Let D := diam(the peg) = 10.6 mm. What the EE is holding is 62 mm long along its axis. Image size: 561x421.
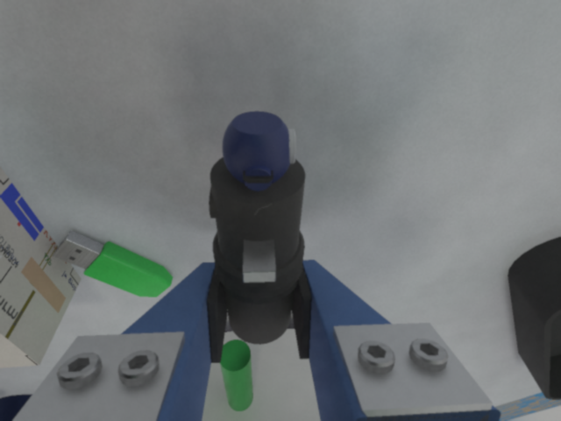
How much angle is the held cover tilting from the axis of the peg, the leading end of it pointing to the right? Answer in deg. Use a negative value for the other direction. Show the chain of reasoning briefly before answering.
Leading end at (259, 314)
50 mm back along its center line: (258, 177)
If it were straight, that would be at (258, 177)
The difference has a component of 0.0 px to the left
At about 5.16 px/mm, that's 0.0 / 5.16 = 0.0 mm
Its back end leans asin(0.0 / 50) = 0° that way
Answer: 0

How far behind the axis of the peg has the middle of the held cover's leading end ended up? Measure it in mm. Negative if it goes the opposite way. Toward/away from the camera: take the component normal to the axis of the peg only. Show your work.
Leading end at (259, 314), peg at (234, 354)
Gap along the axis ≈ 20.4 mm
Pushed straight on, it lands at (260, 346)
Its miss has a component of 4.9 px away from the viewer
Scale that way ≈ 2.94 px/mm
Offset = 4.9 / 2.94 = 1.7 mm
Answer: 1.7
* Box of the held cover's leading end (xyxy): [228, 288, 290, 344]
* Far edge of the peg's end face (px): (234, 339)
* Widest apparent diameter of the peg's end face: 33 px
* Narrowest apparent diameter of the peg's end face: 30 px
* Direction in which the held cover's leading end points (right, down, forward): [-0.04, 0.74, 0.67]
